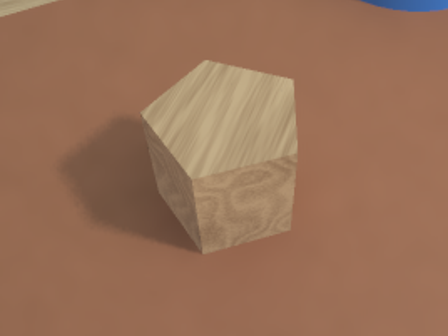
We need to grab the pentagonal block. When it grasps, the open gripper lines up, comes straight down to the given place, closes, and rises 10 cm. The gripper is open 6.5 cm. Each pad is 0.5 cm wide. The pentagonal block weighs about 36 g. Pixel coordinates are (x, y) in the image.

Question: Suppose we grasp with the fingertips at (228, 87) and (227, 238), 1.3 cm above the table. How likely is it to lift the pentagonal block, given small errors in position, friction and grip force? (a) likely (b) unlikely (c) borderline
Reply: a
